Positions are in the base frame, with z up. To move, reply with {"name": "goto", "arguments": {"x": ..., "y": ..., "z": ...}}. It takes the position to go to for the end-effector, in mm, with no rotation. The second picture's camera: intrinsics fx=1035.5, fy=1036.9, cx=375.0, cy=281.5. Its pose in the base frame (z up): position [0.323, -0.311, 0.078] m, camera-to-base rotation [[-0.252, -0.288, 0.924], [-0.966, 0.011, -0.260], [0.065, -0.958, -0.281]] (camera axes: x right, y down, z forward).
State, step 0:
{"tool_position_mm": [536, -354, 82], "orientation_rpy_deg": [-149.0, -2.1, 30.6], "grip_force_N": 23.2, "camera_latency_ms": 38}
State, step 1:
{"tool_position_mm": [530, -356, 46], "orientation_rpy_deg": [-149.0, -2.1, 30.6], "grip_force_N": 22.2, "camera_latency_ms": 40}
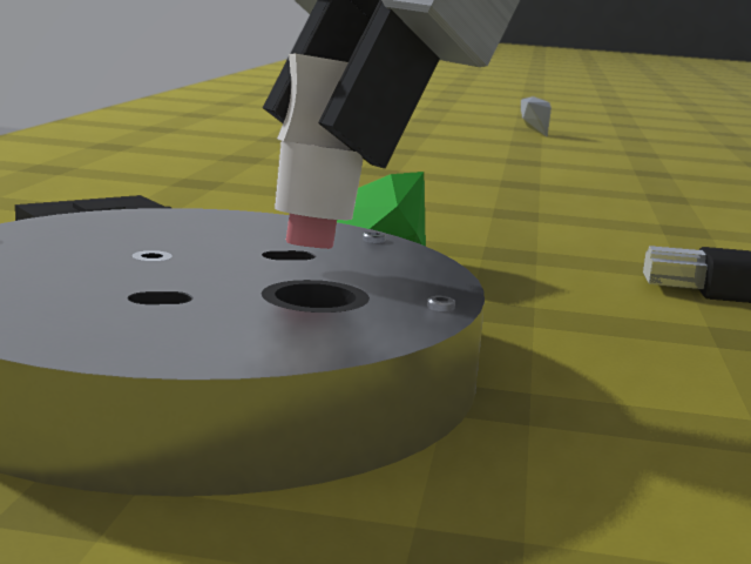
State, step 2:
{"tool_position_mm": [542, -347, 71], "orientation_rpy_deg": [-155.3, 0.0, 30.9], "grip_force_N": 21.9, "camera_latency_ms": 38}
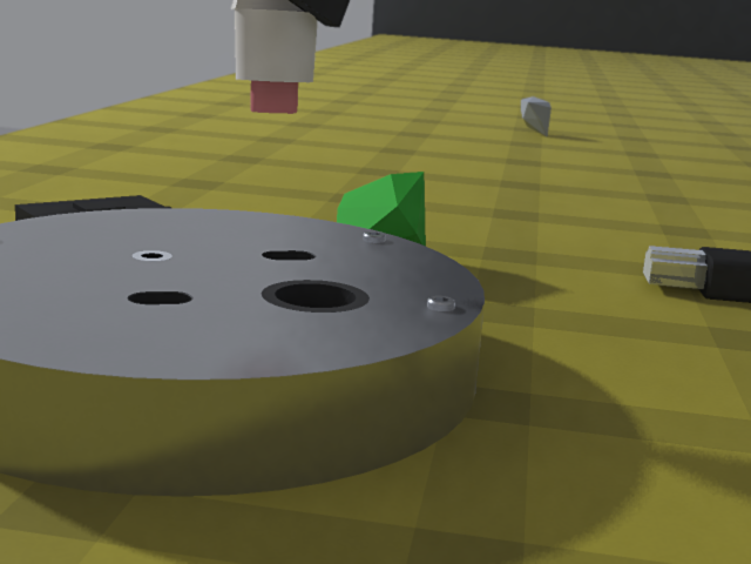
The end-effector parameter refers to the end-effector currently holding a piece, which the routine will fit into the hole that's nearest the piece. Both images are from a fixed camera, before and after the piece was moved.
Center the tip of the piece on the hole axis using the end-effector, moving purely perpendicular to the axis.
{"name": "goto", "arguments": {"x": 538, "y": -351, "z": 71}}
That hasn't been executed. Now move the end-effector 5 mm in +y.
{"name": "goto", "arguments": {"x": 542, "y": -342, "z": 71}}
